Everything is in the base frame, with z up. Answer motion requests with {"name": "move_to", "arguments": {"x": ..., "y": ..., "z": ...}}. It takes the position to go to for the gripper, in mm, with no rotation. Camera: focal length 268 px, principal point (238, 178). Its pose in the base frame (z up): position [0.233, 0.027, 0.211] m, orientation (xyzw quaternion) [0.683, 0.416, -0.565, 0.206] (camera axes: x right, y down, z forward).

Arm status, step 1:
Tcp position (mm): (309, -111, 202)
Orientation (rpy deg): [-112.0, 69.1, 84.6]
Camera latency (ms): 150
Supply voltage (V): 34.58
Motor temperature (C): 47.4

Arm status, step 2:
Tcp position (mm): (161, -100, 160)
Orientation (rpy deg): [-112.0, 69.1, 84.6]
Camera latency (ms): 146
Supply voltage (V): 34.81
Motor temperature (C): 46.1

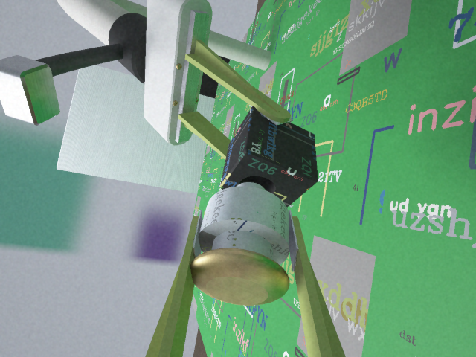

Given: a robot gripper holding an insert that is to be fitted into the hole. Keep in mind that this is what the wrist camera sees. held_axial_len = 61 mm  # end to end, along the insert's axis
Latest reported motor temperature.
46.1 C

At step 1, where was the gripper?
(309, -111, 202)

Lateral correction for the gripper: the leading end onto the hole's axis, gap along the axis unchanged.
{"name": "move_to", "arguments": {"x": 162, "y": -106, "z": 154}}

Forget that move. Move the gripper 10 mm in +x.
{"name": "move_to", "arguments": {"x": 171, "y": -100, "z": 160}}
